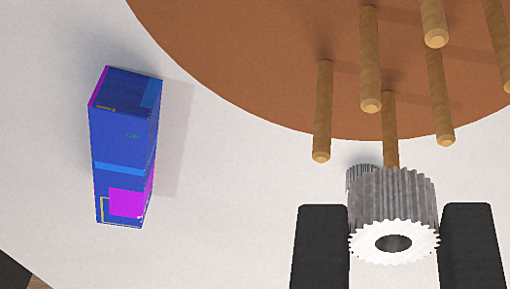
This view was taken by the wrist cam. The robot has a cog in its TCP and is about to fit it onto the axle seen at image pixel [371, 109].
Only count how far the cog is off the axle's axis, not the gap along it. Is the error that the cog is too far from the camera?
No

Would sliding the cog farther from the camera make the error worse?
No

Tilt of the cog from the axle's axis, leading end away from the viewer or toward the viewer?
away

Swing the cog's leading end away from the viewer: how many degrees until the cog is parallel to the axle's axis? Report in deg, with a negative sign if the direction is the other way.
-2.8

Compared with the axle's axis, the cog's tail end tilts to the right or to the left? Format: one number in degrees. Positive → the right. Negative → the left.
-0.9
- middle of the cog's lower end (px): (391, 193)
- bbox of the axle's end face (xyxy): [364, 104, 377, 113]
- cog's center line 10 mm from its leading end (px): (392, 229)
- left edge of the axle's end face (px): (364, 109)
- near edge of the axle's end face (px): (370, 104)
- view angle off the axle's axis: 47.2°
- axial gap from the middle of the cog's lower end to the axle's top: 39 mm
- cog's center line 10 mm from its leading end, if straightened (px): (393, 230)
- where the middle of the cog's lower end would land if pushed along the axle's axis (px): (385, 80)
